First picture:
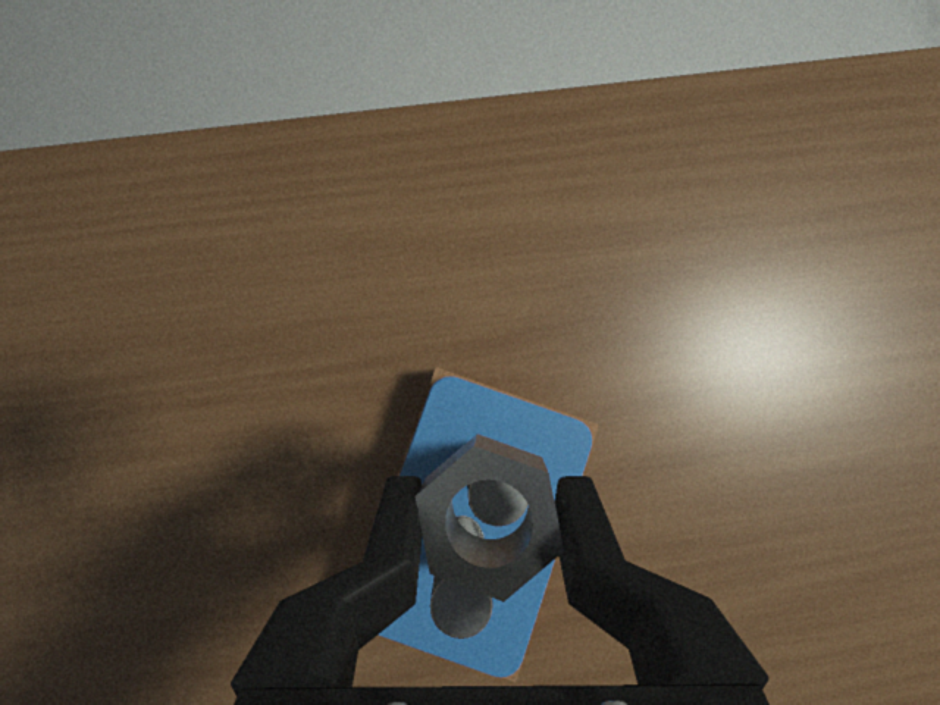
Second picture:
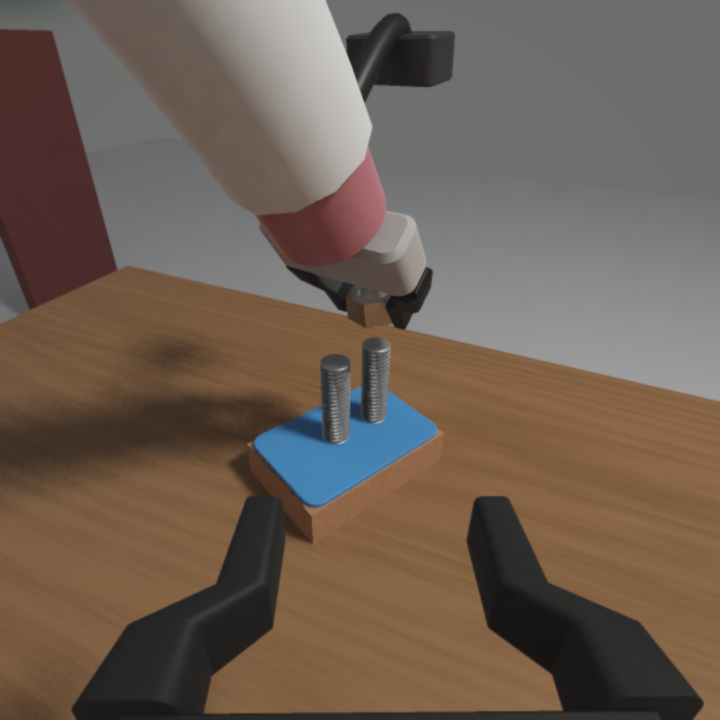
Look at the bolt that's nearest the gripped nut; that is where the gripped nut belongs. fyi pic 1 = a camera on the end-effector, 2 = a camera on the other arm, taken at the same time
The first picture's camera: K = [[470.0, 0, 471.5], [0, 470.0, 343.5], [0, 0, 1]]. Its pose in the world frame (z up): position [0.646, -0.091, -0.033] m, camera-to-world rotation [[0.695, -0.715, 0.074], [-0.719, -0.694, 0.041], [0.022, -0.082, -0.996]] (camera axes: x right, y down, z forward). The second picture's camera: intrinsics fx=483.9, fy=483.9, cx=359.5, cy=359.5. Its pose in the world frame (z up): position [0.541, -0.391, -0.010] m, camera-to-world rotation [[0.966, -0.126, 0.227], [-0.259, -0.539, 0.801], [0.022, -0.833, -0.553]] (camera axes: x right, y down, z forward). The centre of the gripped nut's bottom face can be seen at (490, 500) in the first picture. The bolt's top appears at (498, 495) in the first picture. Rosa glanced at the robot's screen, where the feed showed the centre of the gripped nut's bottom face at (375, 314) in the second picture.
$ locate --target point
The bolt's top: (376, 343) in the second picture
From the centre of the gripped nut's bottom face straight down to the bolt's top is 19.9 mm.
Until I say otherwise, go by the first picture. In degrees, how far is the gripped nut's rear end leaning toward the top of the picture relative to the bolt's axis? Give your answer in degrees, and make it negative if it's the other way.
-3.6
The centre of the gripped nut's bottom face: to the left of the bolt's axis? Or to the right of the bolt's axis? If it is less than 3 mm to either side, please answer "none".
Left
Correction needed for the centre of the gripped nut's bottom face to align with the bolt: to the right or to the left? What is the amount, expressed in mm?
Right, 3.9 mm
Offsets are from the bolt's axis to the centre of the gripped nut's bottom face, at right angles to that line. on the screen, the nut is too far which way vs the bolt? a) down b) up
b
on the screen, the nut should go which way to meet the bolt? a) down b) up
a
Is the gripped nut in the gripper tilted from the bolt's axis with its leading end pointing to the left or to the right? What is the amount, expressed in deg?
Right, 4.4 deg
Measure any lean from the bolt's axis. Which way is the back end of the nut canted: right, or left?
It's canted left.
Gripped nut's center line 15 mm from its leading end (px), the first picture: (489, 520)
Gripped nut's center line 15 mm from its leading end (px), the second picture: (373, 294)
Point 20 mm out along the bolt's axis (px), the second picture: (377, 318)
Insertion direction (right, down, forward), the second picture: [-0.02, 0.83, 0.55]
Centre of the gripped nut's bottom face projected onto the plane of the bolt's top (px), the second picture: (373, 340)
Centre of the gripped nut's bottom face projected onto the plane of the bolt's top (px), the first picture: (486, 484)
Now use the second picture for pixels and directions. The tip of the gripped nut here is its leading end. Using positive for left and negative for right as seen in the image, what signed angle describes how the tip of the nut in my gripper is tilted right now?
-5.6°
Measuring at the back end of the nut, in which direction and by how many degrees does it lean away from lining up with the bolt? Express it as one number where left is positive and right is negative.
+5.6°
